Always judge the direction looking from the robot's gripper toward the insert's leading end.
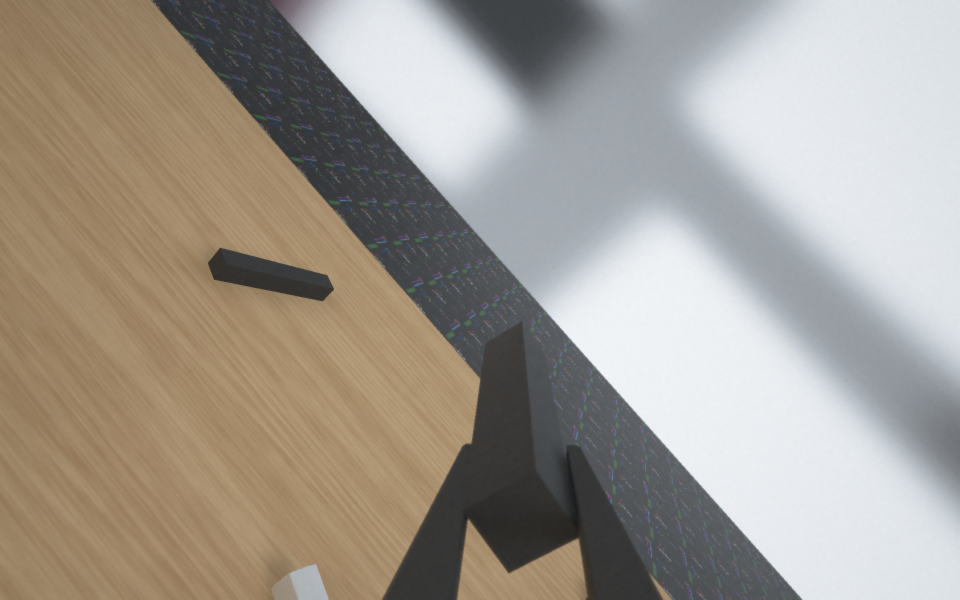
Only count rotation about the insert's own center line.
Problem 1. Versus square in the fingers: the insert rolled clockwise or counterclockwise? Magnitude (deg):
counterclockwise, 32°
